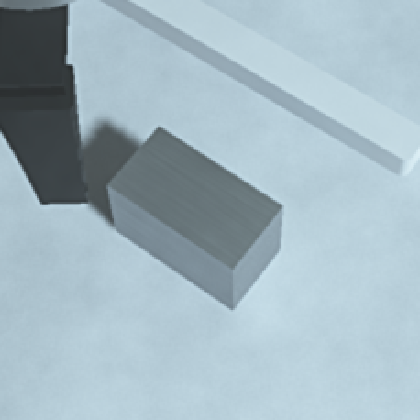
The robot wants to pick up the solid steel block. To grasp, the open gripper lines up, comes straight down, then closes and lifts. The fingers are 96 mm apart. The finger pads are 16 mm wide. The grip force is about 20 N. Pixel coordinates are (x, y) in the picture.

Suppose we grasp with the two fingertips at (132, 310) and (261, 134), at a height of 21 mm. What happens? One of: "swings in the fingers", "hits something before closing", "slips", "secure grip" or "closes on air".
secure grip
